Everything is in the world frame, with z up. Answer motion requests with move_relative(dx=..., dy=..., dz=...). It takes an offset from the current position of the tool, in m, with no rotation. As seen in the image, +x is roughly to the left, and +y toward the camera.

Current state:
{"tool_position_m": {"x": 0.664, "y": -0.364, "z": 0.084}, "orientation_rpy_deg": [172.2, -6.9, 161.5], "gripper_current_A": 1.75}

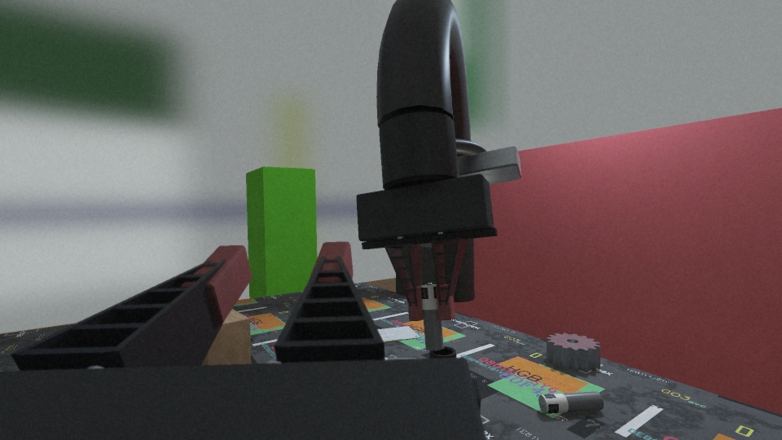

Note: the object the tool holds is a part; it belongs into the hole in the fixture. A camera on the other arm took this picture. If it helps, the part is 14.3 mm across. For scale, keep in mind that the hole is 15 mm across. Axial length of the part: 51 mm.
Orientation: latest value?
[172.2, -6.9, 161.5]
